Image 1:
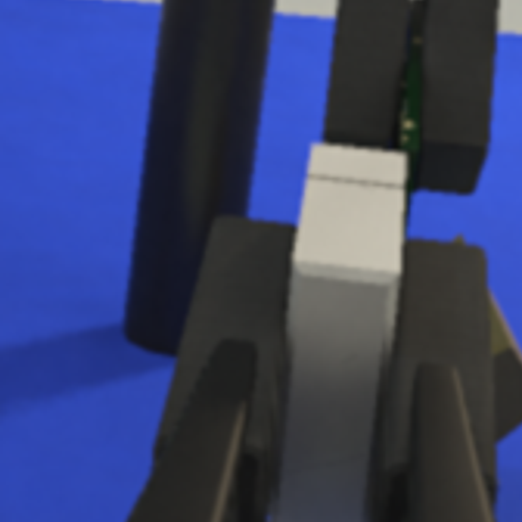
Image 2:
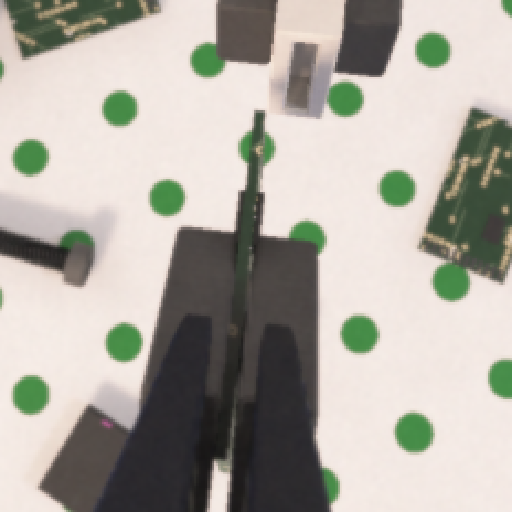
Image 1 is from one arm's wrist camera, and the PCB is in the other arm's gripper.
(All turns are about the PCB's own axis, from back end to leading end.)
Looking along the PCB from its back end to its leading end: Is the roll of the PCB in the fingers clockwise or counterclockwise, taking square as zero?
counterclockwise
